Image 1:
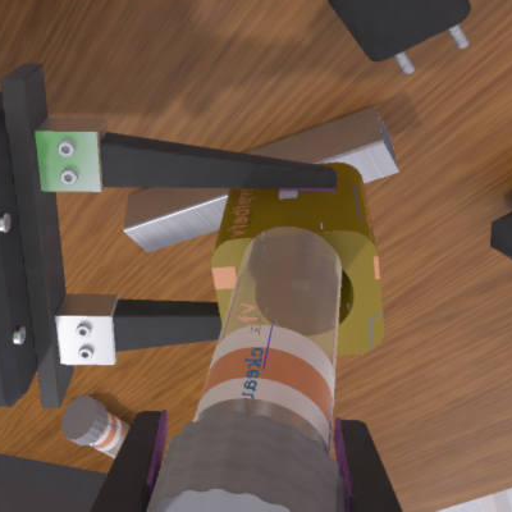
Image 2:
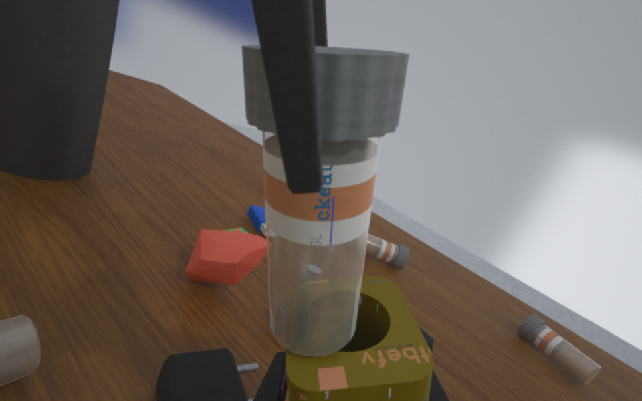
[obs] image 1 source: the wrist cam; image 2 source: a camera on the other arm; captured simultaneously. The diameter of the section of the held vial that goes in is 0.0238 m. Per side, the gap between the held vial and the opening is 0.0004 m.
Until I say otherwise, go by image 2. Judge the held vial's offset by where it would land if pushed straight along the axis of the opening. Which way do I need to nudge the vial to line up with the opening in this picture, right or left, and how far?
Right, 9.6 mm

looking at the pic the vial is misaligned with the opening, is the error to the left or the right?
to the left

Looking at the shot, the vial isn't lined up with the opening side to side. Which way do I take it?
Right

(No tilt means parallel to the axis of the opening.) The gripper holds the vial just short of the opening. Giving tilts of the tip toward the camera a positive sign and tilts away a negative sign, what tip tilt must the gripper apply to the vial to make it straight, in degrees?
+5°

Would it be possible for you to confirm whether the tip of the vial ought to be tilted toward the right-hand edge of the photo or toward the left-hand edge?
It ought to be tilted toward the right-hand edge.

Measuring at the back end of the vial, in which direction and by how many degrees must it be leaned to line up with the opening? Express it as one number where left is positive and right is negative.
+5°

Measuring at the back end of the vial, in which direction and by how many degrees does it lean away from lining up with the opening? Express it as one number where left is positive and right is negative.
-5°

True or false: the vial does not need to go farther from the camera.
False

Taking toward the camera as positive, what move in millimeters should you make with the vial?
-2.7 mm
